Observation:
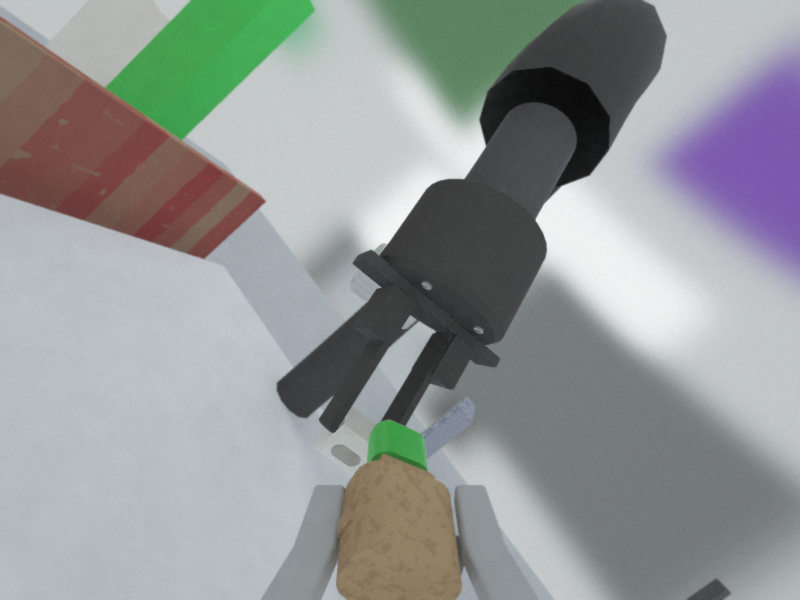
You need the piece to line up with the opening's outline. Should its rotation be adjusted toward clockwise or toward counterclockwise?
It should be adjusted toward clockwise.
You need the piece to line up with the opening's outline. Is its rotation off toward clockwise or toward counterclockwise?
It's off toward counterclockwise.
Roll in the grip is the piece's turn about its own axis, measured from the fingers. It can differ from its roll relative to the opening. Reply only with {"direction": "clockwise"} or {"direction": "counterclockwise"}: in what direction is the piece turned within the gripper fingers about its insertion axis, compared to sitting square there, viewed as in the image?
{"direction": "clockwise"}
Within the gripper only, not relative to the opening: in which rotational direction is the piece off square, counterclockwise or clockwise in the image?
Clockwise
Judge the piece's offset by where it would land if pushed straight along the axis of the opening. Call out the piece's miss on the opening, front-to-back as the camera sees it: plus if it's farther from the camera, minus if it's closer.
-19.6 mm
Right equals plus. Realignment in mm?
-20.1 mm
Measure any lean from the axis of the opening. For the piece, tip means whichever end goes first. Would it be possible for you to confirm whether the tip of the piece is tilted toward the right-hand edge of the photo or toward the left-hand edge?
It is tilted toward the right-hand edge.
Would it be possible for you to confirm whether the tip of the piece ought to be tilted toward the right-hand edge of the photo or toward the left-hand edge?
It ought to be tilted toward the left-hand edge.
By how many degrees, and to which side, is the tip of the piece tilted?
2° to the right
